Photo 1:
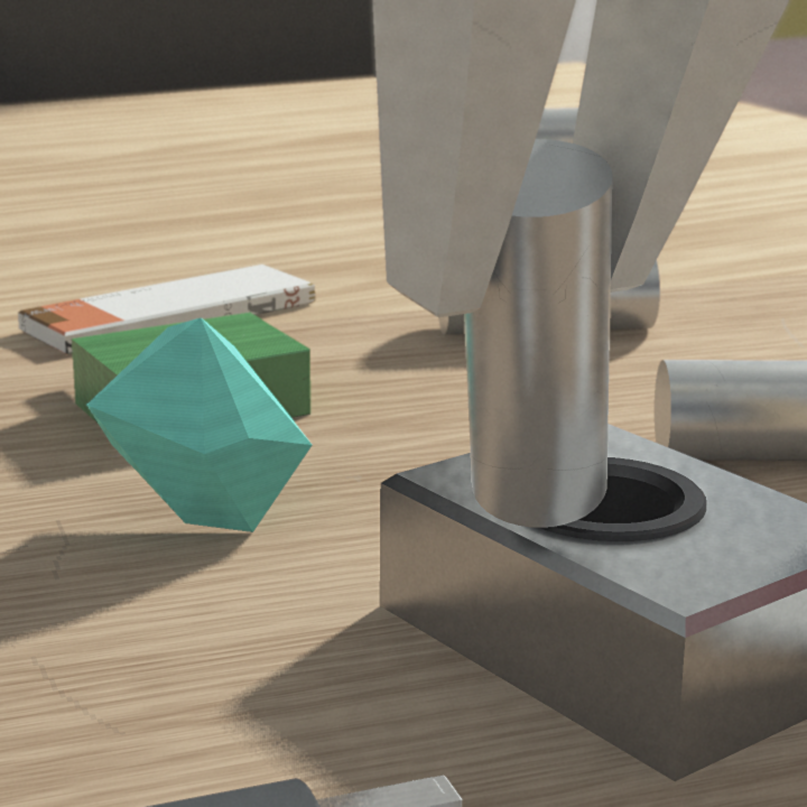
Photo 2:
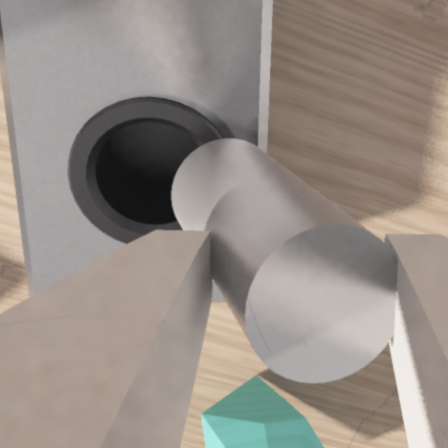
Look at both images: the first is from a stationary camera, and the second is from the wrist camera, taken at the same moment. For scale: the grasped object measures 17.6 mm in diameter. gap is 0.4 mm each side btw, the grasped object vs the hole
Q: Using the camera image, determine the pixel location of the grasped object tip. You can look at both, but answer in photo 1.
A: (539, 482)
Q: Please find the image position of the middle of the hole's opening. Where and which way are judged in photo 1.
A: (606, 492)
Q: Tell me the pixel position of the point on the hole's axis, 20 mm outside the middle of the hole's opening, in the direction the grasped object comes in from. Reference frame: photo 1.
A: (613, 351)
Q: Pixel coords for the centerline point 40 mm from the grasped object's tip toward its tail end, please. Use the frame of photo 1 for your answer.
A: (535, 219)
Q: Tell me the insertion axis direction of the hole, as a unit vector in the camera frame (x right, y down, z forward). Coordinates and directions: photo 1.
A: [-0.01, 0.94, 0.34]
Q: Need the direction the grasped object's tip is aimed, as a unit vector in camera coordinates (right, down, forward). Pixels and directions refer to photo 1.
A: [0.06, 0.79, 0.61]
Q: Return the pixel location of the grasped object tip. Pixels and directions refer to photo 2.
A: (227, 193)
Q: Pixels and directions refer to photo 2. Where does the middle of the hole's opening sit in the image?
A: (152, 178)
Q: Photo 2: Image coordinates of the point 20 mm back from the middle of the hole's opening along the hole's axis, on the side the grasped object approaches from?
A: (137, 240)
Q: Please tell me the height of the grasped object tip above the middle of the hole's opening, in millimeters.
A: 4.3 mm
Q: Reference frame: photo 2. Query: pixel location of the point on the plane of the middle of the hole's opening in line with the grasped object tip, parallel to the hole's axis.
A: (227, 181)
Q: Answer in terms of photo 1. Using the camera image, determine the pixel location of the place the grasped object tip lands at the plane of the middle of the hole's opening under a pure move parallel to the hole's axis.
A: (538, 513)
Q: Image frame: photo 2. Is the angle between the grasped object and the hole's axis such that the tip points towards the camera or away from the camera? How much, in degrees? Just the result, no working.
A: away, 13.4°
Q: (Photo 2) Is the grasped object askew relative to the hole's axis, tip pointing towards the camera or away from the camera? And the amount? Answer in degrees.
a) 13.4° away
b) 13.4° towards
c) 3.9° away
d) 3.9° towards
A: a
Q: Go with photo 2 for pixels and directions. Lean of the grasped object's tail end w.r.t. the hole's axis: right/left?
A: right
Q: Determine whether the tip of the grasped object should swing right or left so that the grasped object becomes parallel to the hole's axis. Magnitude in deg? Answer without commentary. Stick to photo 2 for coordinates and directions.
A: right, 12.2°
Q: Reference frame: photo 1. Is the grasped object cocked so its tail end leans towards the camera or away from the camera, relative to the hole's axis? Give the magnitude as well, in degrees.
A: towards, 18.0°
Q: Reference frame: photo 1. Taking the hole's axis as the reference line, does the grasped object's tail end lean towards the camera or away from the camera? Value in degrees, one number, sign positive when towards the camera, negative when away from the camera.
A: +18.0
